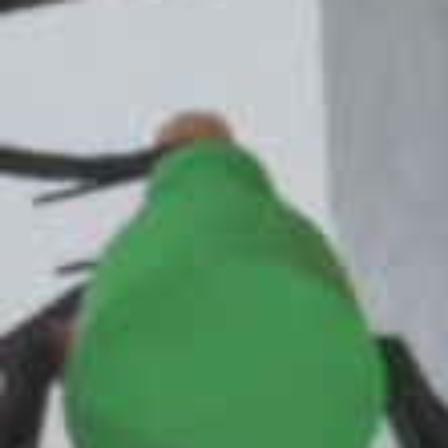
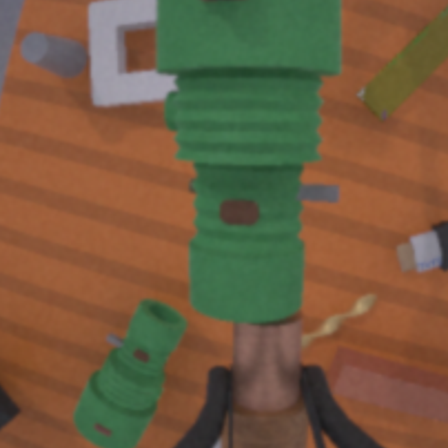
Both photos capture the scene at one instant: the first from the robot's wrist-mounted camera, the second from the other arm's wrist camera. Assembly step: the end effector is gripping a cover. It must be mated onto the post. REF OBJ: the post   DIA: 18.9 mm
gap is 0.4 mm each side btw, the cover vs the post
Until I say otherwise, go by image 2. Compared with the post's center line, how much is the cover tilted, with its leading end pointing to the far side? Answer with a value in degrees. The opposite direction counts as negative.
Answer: +2
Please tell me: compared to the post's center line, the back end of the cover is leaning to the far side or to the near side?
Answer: Near side
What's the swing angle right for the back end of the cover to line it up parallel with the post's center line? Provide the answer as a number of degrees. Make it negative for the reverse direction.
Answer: 0
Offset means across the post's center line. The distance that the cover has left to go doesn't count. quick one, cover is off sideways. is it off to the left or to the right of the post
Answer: to the left
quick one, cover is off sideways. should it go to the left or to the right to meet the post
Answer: to the right
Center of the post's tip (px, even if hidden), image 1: (207, 223)
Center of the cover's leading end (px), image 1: (209, 202)
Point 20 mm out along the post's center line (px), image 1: (213, 254)
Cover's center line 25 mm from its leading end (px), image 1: (212, 242)
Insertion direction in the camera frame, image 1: [0.02, -0.18, 0.98]
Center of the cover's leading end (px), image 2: (246, 300)
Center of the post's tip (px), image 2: (267, 313)
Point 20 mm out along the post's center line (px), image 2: (269, 239)
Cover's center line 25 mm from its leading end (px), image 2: (247, 208)
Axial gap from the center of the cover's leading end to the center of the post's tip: 3.0 mm
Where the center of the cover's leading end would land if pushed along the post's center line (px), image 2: (246, 311)
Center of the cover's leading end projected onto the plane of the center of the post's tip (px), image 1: (208, 199)
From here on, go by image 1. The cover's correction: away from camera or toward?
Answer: Away from the camera.
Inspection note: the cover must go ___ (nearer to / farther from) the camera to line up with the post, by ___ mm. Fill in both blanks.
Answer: Farther from, 5.8 mm
